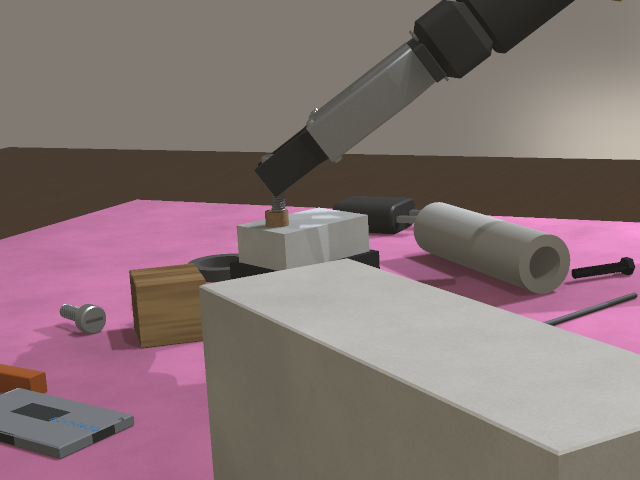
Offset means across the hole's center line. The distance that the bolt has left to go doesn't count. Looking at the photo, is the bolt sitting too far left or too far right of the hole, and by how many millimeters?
Too far right, 1.3 mm

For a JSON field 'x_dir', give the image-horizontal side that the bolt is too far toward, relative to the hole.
right
